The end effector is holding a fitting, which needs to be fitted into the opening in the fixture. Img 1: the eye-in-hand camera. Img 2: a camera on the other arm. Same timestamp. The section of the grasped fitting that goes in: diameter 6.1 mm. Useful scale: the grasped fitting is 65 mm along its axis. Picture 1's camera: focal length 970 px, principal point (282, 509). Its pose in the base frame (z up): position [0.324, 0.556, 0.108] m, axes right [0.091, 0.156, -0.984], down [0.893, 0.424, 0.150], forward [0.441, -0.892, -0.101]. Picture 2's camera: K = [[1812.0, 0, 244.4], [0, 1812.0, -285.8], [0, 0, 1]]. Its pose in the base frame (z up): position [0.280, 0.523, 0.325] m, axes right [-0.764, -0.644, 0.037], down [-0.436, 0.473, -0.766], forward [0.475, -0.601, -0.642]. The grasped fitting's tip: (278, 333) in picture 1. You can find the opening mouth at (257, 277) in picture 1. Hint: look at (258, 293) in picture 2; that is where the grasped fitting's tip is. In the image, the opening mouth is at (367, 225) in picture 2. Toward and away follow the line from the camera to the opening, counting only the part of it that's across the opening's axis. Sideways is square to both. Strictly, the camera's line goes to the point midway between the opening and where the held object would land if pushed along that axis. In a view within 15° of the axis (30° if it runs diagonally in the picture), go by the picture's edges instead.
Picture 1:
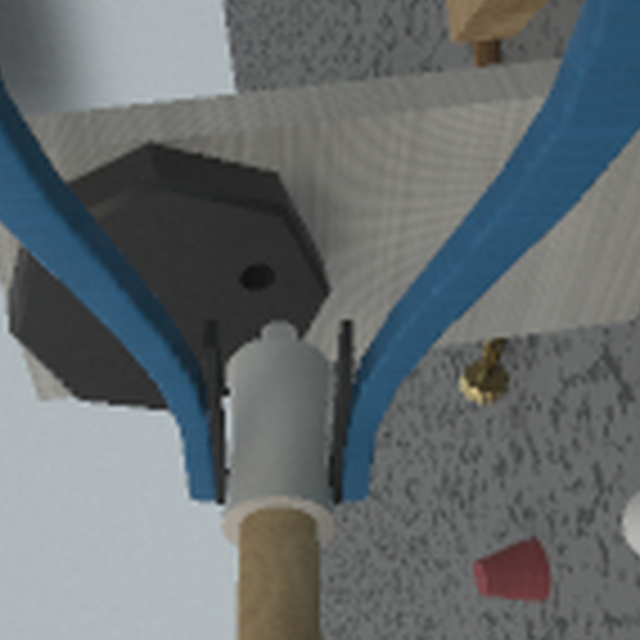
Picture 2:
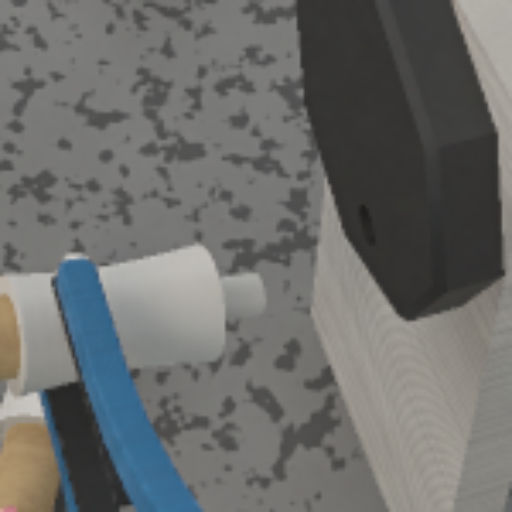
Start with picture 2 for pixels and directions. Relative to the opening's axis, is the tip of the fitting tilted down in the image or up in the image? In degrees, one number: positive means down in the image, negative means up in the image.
5

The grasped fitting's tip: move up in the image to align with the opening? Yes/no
yes

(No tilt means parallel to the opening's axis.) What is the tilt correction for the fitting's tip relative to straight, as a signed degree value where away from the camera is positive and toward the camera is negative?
-9°

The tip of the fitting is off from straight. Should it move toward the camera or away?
toward

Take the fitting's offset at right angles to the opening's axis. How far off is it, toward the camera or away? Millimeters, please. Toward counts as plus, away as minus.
+2.8 mm

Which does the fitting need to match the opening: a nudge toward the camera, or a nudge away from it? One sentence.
It needs a nudge away from the camera.
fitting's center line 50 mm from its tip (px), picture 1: (278, 605)
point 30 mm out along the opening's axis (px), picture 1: (288, 405)
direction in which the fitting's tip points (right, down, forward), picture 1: [0.00, -0.84, 0.54]
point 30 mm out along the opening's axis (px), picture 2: (179, 276)
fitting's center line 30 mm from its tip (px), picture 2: (62, 327)
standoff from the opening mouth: 19.7 mm
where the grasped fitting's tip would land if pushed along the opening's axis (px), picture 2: (381, 259)
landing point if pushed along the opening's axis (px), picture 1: (258, 251)

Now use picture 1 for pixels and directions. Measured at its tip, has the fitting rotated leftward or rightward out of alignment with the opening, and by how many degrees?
Rightward, 10°

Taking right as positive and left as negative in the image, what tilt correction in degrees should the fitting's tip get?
-10°

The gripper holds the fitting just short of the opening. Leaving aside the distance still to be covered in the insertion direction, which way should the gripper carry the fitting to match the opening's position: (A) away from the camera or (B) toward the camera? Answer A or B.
A

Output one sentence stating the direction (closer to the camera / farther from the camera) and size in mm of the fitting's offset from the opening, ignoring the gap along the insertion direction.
The fitting is 5.9 mm closer to the camera.
